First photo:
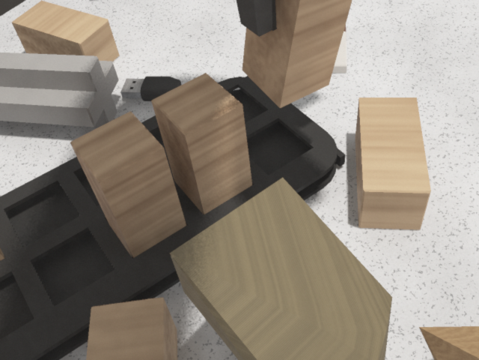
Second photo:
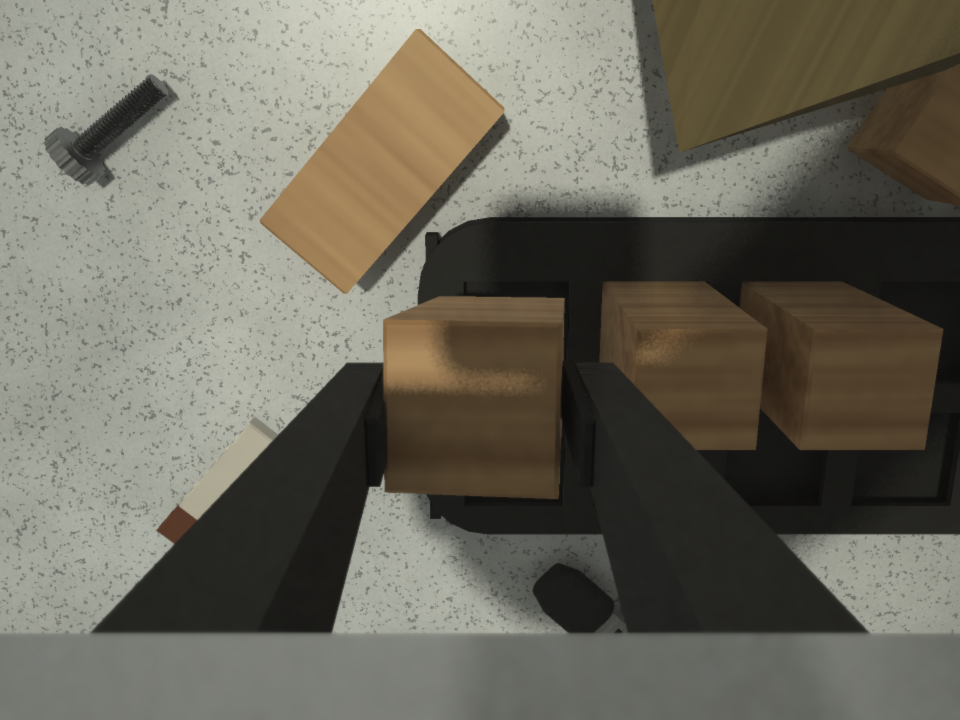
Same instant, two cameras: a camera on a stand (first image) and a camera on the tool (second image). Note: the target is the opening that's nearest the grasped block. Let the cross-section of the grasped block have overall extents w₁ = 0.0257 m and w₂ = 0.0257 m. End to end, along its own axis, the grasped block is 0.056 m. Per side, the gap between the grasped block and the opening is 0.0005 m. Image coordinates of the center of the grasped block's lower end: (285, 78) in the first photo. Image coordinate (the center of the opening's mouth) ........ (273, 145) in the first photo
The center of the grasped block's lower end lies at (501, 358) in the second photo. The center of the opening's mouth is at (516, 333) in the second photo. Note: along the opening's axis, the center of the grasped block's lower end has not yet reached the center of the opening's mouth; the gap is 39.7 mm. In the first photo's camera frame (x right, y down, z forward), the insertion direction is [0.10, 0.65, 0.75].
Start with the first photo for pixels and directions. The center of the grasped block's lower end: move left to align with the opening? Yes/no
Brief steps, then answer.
Leading end at (285, 78), opening at (273, 145)
Gap along the axis ≈ 39.7 mm
Pushed straight in, it lands at (287, 146)
Its miss has a component of 14.1 px right
Scale that way ≈ 2.13 px/mm
Offset = 14.1 / 2.13 = 6.6 mm
Answer: Yes
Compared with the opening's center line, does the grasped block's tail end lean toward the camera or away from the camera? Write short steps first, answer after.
Leading end at (285, 78)
30 mm back along its center line: (296, 16)
If it were straight, that would be at (282, 14)
The difference has a component of 2.6 px toward the camera
At about 1.51 px/mm, that's 2.6 / 1.51 = 1.7 mm
Its tail end leans asin(1.7 / 30) = 3° that way, so its leading end points away from the camera
Answer: Toward
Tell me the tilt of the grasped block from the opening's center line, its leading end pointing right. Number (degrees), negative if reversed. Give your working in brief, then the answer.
Leading end at (285, 78)
30 mm back along its center line: (296, 16)
If it were straight, that would be at (282, 14)
The difference has a component of 13.8 px right
At about 2.72 px/mm, that's 13.8 / 2.72 = 5.1 mm
Its tail end leans asin(5.1 / 30) = 10° that way, so its leading end points left
Answer: -10
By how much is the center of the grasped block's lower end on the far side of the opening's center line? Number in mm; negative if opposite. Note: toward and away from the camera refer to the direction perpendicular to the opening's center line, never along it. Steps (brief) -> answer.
The first photo: leading end at (285, 78), opening at (273, 145)
The second photo: leading end at (501, 358), opening at (516, 333)
Let g be the gap along the axis, d the offset away from the first photo's camera, and s the offset to the right in the first photo
s ≈ 6.6 mm
In the first photo it looks 27.0 mm out along the axis: 0.7 g + 0.71 d - 0.01 s = 27.0
In the second photo it looks -3.9 mm across the axis (right is positive): -0.71 d - 0.7 s = -3.9
Solving: g = 39.7 mm, d = -1.0 mm
Answer: -1.0
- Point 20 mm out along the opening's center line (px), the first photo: (271, 113)
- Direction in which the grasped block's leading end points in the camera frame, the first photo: [-0.07, 0.61, 0.79]
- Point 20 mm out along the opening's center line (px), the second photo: (519, 354)
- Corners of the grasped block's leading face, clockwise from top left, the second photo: (443, 299), (561, 300), (558, 417), (443, 414)
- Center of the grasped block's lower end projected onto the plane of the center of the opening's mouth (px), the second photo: (497, 315)
